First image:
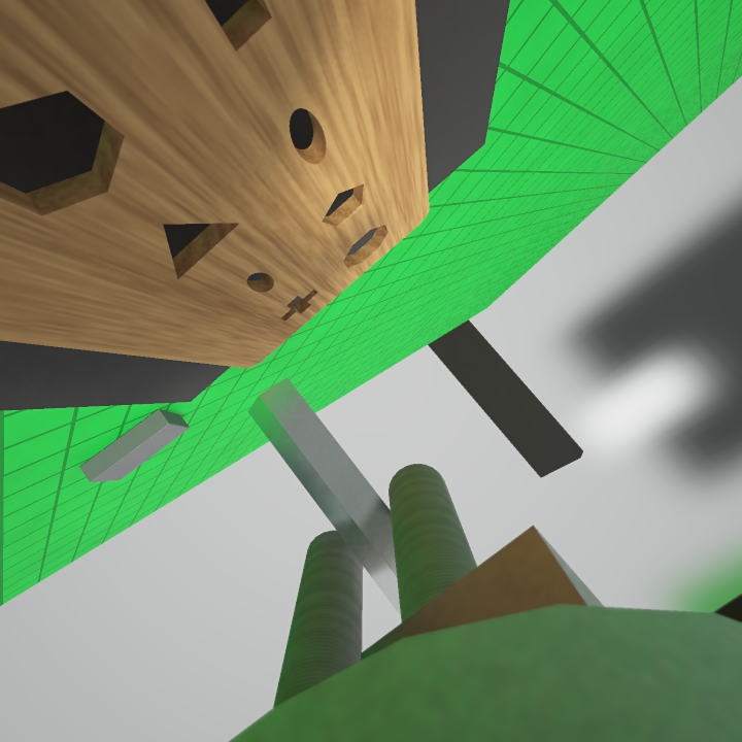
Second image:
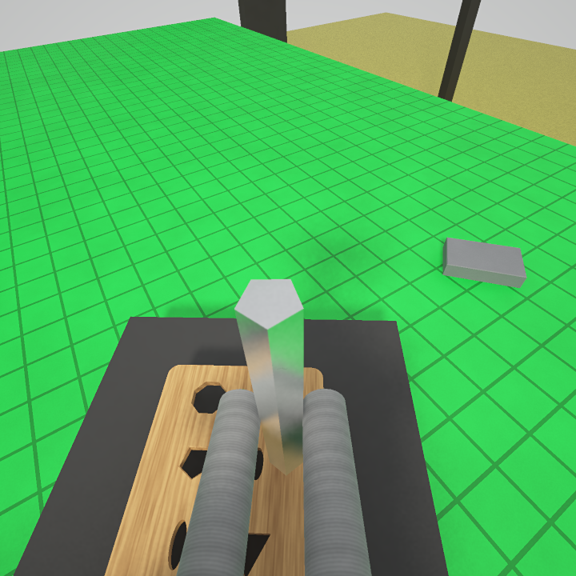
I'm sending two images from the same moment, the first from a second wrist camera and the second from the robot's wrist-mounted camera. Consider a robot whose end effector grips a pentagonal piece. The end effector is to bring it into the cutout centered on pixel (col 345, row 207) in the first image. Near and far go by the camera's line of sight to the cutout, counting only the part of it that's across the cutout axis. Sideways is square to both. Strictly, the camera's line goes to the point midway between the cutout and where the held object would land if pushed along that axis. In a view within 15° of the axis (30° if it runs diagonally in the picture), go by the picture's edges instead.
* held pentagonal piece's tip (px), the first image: (270, 394)
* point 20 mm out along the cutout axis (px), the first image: (404, 276)
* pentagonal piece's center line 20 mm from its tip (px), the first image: (329, 471)
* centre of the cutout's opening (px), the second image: (195, 460)
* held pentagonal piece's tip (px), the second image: (286, 456)
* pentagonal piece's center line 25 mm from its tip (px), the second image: (283, 428)
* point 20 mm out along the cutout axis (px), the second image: (182, 443)
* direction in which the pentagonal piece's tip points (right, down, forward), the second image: [0.03, 0.68, 0.74]
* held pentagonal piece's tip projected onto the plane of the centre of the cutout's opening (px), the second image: (288, 474)
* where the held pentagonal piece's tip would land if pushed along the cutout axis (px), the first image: (211, 317)

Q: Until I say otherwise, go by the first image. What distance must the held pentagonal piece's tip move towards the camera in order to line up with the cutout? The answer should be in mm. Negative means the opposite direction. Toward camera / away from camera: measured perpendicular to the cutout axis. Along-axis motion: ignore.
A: +0.4

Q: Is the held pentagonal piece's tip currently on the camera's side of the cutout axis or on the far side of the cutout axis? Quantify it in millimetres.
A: 0.4 mm to the far side

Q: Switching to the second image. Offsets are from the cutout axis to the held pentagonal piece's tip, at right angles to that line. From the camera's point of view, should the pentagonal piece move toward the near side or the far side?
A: Toward the far side.

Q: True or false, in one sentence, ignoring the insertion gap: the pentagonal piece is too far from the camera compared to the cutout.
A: False, it is not too far from the camera.
